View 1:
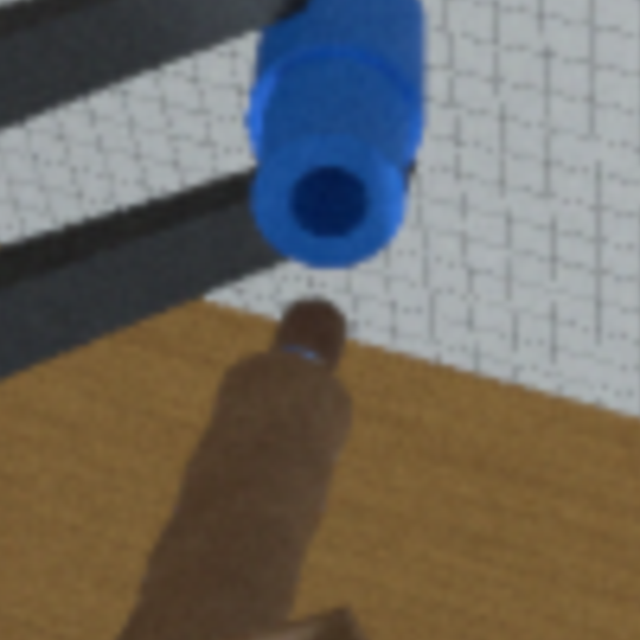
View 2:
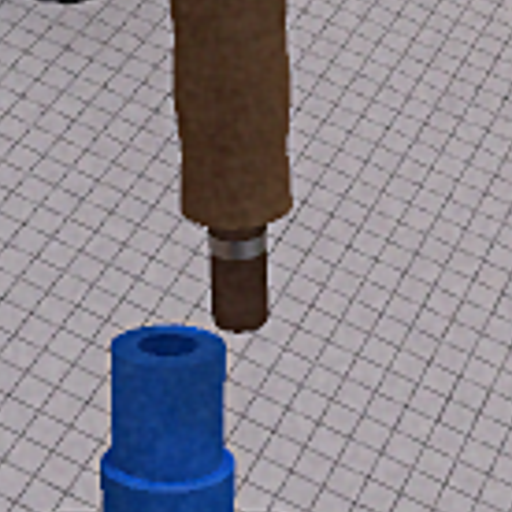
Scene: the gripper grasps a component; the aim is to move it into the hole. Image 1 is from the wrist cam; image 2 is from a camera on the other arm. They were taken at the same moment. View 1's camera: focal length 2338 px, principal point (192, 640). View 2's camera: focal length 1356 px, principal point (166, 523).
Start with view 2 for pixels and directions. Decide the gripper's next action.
Swing the component's rear end 4° right and 8° away from the camera, pivoting on its tip. Shift the component 8.3 mm left and 5.1 mm away from the camera. Then guide it straight in.
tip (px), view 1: (315, 325)
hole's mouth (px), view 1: (329, 202)
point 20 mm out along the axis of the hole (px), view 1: (319, 322)
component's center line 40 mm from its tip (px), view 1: (215, 596)
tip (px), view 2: (240, 320)
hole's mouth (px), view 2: (168, 344)
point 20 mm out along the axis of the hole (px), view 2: (168, 175)
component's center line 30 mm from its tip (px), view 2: (230, 53)
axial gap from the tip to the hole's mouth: 5.0 mm
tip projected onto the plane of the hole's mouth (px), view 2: (239, 361)
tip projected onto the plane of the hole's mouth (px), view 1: (317, 296)

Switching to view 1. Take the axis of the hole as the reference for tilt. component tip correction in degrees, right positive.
-9

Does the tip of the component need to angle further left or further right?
Further left
